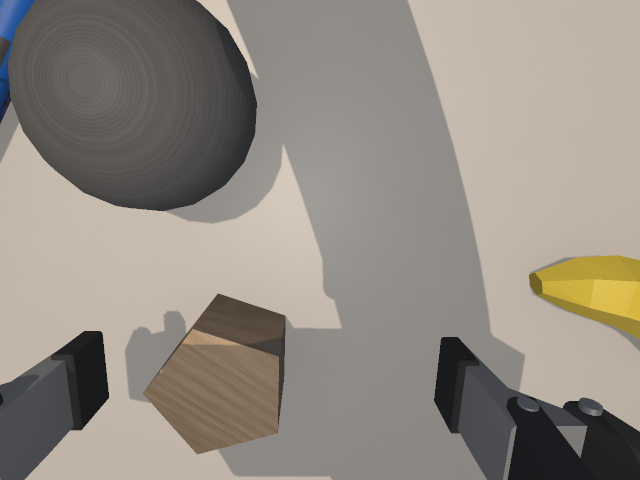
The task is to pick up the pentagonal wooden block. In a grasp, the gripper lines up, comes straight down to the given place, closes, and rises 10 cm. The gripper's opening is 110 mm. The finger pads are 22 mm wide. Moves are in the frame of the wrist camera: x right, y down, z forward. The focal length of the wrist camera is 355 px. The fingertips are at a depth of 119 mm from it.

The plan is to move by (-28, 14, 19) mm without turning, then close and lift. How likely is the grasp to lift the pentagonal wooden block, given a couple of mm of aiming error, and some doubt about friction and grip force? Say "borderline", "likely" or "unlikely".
likely

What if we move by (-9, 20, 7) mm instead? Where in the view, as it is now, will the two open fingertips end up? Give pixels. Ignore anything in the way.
(93, 413) and (404, 416)

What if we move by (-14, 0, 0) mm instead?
(63, 365) and (394, 369)

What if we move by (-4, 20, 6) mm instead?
(105, 418) and (421, 420)

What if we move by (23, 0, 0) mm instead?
(176, 364) and (504, 368)

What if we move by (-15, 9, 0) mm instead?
(62, 391) and (393, 395)

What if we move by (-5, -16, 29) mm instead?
(136, 302) and (401, 307)

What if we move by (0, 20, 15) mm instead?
(131, 403) and (423, 406)
